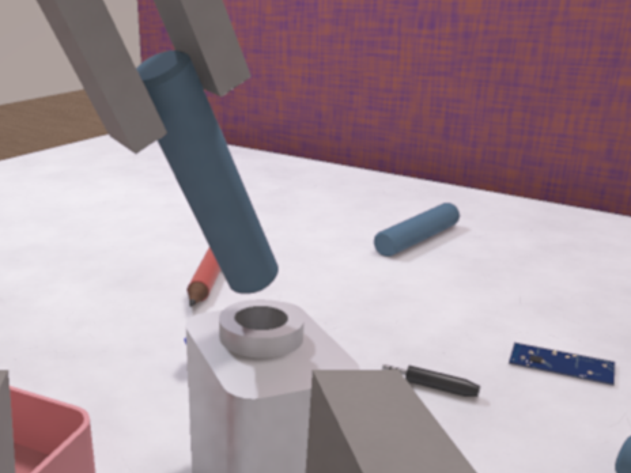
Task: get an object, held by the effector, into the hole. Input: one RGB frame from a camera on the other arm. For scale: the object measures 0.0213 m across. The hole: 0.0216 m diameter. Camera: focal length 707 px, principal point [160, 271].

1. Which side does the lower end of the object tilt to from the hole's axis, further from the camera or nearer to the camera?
further
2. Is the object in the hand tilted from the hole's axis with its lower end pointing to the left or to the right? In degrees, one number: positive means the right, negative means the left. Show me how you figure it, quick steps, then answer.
Lower end at [254, 278]
50 mm back along its center line: [209, 180]
If it were straight, that would be at [254, 155]
The difference has a component of 44.0 px to the left
At about 2.76 px/mm, that's 44.0 / 2.76 = 15.9 mm
Its tail end leans asin(15.9 / 50) = 19° that way, so its lower end points to the right
Final answer: 19
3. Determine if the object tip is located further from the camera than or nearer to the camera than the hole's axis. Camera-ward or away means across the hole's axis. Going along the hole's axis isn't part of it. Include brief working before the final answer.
Lower end at [254, 278], hole at [261, 317]
Gap along the axis ≈ 15.2 mm
Pushed straight in, it lands at [254, 312]
Its miss has a component of 5.0 px further from the camera
Scale that way ≈ 1.13 px/mm
Offset = 5.0 / 1.13 = 4.4 mm
Final answer: further
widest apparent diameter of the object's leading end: 44 px
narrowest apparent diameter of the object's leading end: 28 px
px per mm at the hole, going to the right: 2.5
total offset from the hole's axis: 5.1 mm
